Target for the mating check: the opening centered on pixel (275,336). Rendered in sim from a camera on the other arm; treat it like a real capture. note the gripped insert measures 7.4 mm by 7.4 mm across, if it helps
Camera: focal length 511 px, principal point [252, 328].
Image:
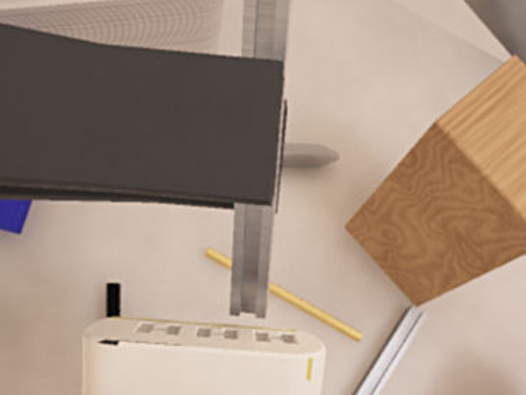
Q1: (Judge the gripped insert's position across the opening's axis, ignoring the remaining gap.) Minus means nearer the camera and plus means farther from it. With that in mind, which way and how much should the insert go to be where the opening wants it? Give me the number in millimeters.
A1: -8 mm

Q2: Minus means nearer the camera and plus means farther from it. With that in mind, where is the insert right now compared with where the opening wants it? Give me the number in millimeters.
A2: +8 mm

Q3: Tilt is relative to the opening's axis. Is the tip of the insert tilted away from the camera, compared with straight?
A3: Yes

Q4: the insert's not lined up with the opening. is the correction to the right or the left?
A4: to the right

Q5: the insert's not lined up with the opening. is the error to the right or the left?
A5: to the left

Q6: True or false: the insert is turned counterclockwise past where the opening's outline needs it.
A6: False

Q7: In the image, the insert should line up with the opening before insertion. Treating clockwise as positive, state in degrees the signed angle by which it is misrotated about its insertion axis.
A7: +7.4°
